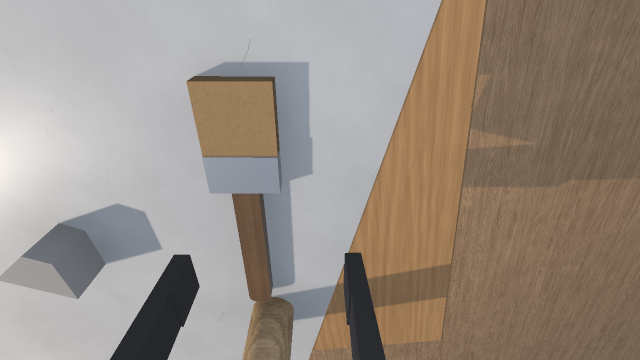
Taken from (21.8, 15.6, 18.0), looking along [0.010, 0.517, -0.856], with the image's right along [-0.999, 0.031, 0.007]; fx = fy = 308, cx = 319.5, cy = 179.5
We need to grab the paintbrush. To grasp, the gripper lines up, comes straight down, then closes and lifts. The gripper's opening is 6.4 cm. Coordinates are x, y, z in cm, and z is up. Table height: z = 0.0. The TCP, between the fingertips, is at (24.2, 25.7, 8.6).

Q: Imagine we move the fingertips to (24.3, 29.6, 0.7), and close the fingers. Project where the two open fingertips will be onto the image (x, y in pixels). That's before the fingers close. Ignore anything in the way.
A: (245, 224) and (334, 223)

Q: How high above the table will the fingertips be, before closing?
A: 0.7 cm

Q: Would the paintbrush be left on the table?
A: Yes
